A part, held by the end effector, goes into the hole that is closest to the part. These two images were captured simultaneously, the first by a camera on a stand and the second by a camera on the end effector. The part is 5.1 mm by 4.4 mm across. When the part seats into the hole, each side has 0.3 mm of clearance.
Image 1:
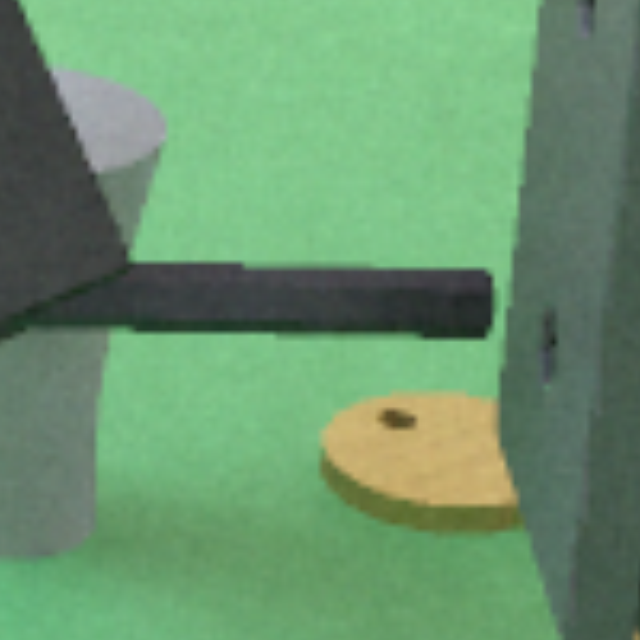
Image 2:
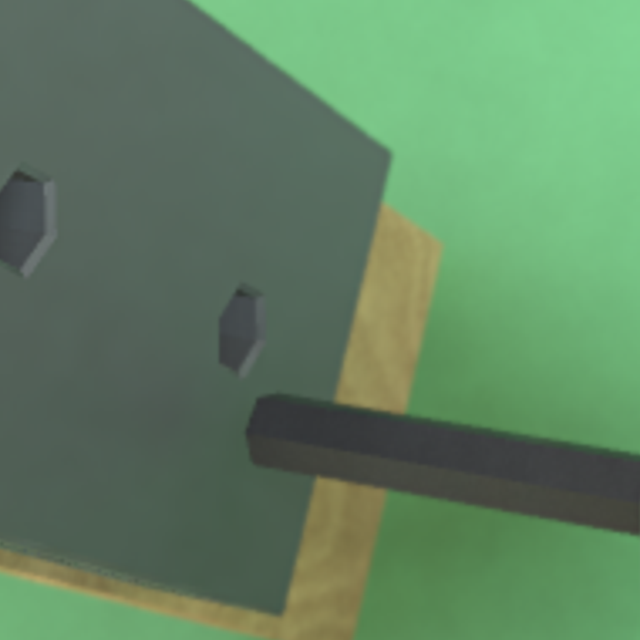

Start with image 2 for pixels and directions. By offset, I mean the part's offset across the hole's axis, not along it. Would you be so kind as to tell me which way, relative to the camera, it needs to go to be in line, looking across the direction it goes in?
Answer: Away from the camera
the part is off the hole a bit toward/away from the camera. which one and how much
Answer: toward, 1 mm
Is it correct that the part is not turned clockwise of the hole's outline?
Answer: Yes
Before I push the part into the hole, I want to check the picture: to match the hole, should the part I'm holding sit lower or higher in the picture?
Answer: higher
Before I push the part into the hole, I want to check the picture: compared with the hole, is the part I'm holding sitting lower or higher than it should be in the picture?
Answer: lower
